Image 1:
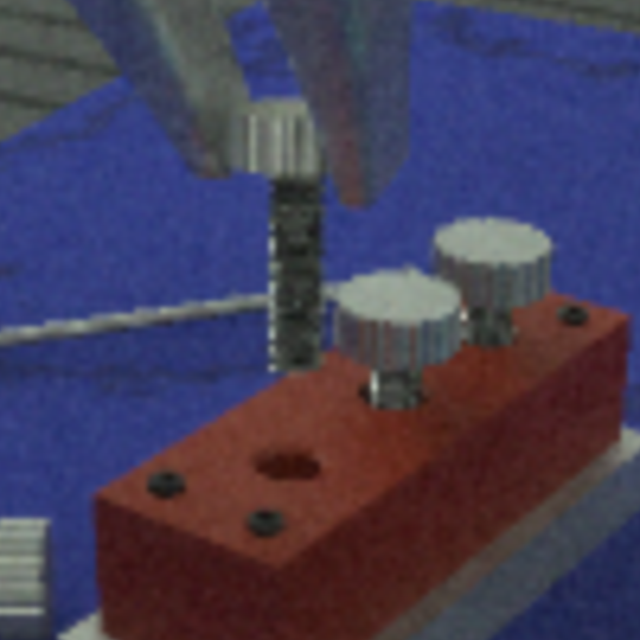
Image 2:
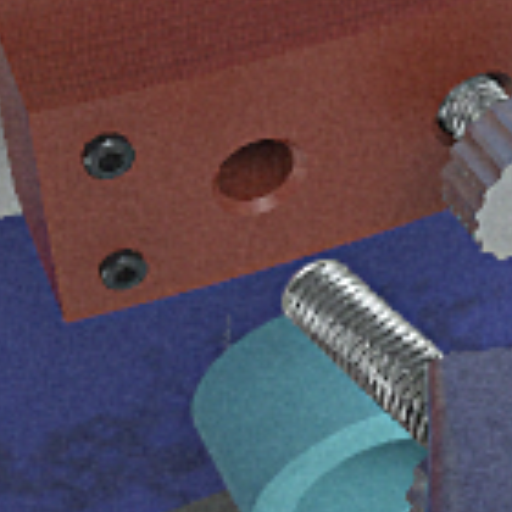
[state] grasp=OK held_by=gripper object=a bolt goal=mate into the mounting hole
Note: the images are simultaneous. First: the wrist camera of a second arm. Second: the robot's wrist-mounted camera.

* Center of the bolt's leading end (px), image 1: [296, 366]
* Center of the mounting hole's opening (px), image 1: [290, 462]
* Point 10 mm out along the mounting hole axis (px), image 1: [290, 379]
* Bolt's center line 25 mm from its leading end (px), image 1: [297, 129]
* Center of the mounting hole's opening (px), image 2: [260, 177]
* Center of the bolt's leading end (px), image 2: [313, 288]
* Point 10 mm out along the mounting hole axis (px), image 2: [310, 257]
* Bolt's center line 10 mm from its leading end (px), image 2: [391, 361]
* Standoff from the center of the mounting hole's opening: 12.1 mm
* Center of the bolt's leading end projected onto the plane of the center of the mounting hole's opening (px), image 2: [252, 189]
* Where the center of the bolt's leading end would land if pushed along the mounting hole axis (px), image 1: [295, 468]
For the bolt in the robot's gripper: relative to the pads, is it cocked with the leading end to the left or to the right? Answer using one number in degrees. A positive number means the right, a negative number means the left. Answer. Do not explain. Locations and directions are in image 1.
4
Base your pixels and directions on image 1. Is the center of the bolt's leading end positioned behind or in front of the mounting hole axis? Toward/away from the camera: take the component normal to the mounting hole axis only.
In front
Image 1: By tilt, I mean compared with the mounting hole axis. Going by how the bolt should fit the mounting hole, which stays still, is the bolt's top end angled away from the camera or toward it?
The top end is angled 11 degrees away from the camera.
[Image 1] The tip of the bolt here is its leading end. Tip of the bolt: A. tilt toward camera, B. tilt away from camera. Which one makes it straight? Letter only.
B
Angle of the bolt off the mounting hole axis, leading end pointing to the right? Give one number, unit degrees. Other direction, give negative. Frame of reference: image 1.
0
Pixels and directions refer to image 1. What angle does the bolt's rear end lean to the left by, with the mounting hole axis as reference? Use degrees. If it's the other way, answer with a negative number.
0
